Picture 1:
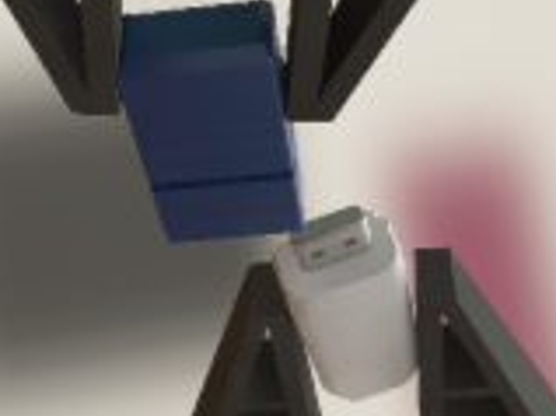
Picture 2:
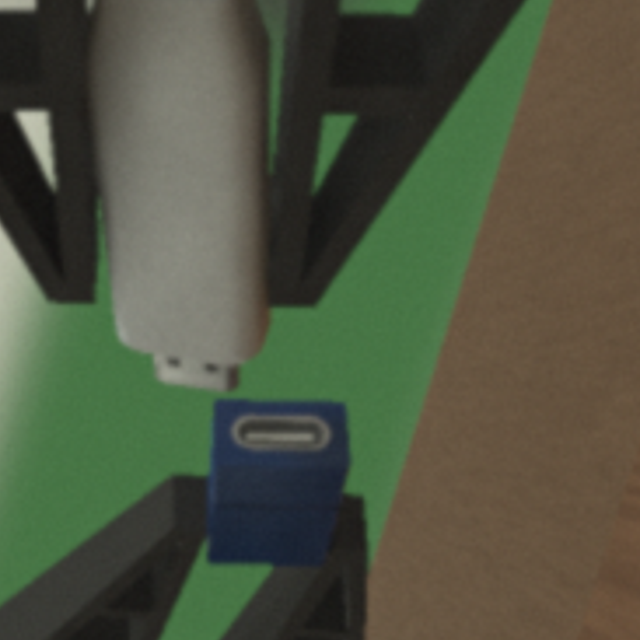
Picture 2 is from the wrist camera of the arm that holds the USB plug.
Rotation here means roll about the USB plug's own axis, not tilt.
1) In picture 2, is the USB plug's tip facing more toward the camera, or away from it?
Away
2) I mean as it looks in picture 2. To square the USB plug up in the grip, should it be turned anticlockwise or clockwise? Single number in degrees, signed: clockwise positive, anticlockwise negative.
-14
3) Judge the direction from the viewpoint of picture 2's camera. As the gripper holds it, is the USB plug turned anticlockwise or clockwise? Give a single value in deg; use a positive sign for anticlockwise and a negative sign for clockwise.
-14
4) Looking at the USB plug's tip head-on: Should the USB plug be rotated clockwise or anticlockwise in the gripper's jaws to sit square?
Clockwise
